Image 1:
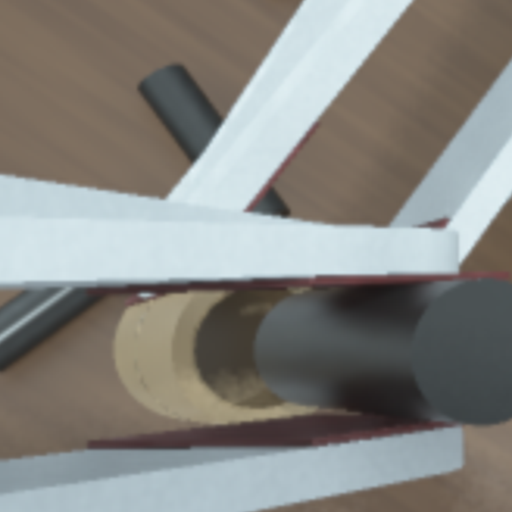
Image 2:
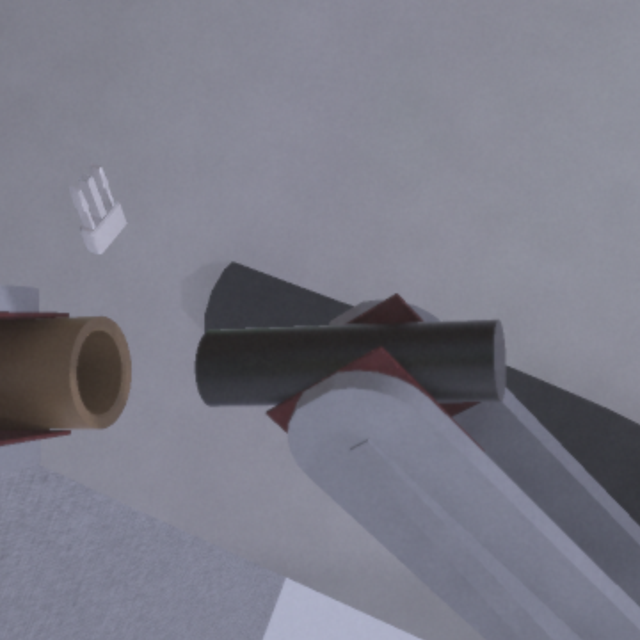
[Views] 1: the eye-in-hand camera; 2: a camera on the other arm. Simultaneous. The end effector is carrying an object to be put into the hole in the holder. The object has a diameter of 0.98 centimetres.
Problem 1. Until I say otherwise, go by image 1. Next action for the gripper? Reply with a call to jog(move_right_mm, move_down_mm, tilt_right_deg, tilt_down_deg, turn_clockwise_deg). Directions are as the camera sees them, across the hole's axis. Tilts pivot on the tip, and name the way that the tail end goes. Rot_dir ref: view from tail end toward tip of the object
jog(-0.2, 0.0, 0, 0, 0)
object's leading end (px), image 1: (318, 347)
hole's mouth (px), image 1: (263, 347)
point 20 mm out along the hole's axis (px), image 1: (332, 348)
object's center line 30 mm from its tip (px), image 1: (449, 350)
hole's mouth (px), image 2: (102, 372)
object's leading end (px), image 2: (212, 368)
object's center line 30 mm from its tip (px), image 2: (443, 361)
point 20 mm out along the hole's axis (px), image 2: (245, 368)
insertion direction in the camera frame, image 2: [-0.98, 0.04, 0.21]
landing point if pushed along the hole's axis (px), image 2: (101, 371)
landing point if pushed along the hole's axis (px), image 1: (266, 346)
